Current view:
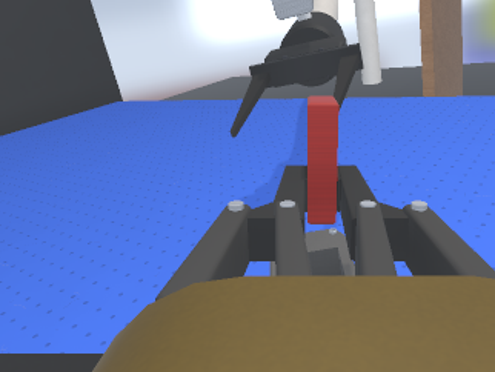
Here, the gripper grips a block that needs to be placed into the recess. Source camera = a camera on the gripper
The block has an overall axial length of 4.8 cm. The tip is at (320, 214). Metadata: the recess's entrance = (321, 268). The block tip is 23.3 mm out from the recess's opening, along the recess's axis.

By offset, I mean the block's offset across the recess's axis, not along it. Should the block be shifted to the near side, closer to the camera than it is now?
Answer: Yes
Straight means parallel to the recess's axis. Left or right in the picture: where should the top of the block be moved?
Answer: Left
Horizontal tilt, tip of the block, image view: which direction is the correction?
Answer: Right
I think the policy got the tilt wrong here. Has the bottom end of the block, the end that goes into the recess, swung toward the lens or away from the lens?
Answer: toward
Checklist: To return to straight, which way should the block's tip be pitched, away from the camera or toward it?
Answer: The tip should be pitched 5° away from the camera.
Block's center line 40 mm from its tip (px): (321, 120)
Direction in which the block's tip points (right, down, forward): [0.00, 0.96, 0.29]
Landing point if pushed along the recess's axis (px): (328, 259)
